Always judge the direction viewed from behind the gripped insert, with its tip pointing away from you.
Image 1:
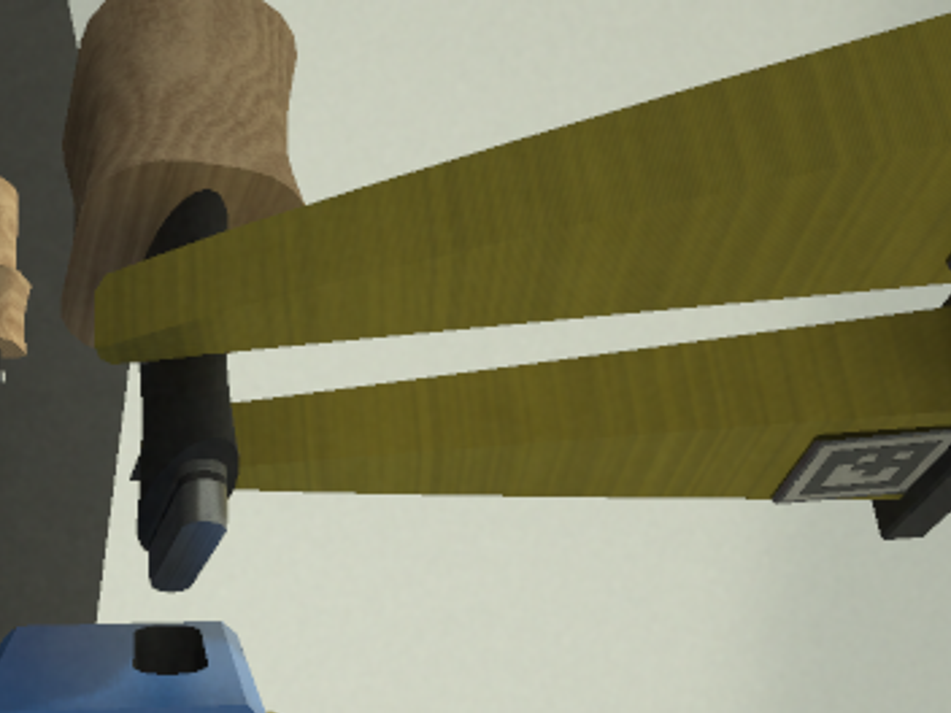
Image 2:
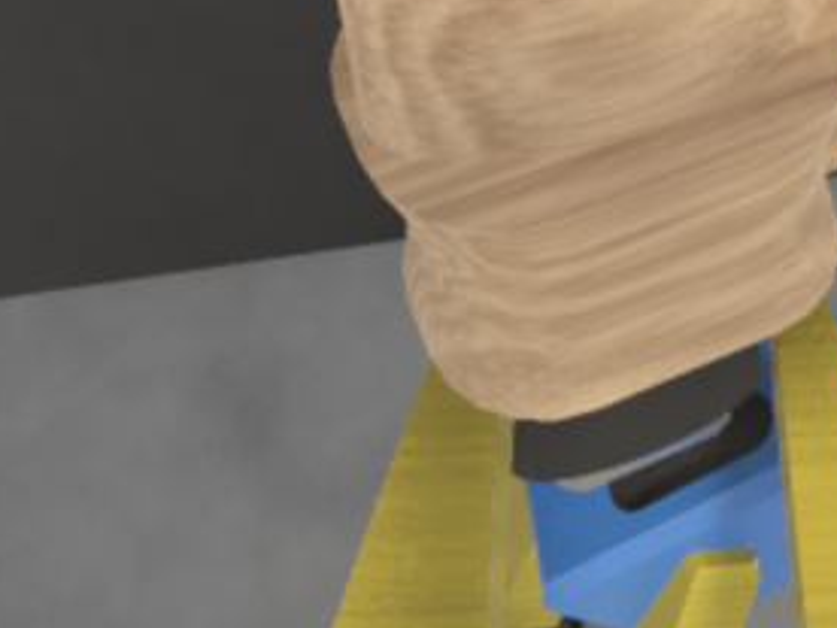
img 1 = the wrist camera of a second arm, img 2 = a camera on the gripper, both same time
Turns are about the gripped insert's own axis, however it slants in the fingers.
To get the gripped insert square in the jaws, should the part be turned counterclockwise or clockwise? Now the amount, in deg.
23 degrees clockwise
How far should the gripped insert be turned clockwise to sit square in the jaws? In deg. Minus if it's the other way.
23
